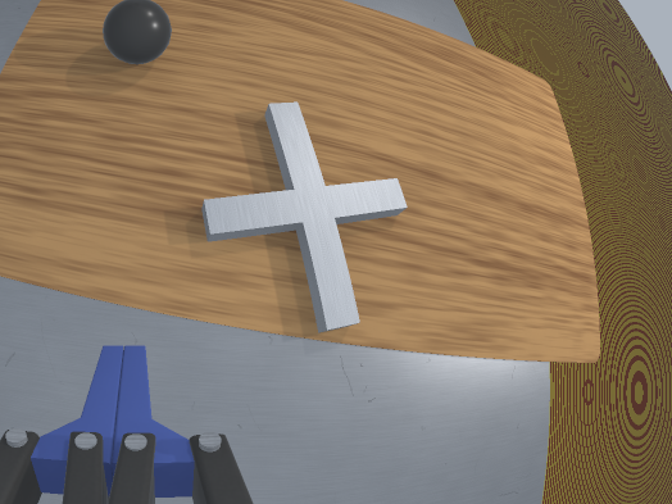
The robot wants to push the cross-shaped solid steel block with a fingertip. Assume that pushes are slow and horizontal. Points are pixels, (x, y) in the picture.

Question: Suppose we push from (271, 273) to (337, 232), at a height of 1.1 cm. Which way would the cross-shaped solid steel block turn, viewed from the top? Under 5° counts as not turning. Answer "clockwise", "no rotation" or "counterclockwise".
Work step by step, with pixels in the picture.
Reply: In the picture, it goes mostly right.
The center of mass is at (310, 208).
The push's line passes below the center of mass.
Pushing right, below the center of mass, turns it counterclockwise.
Answer: counterclockwise
